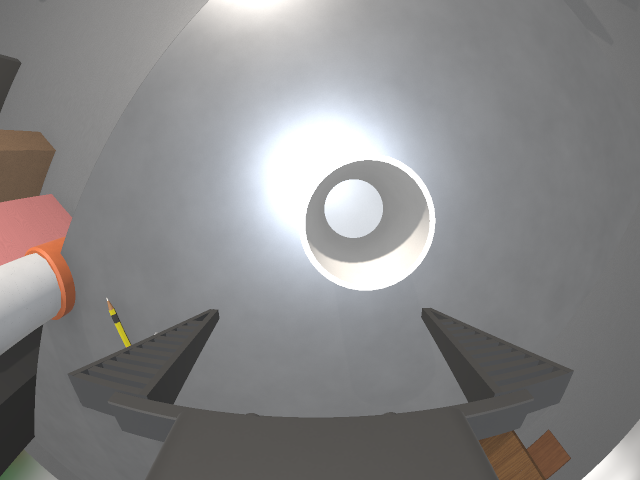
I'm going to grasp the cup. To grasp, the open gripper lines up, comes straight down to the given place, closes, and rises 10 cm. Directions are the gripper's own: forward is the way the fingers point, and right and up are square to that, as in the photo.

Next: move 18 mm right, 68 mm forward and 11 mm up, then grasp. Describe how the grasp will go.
It slips out as the fingers close.

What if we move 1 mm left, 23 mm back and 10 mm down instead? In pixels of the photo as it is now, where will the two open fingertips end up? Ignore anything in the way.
[205, 355] and [432, 354]

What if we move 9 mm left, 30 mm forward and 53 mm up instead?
[212, 203] and [396, 201]
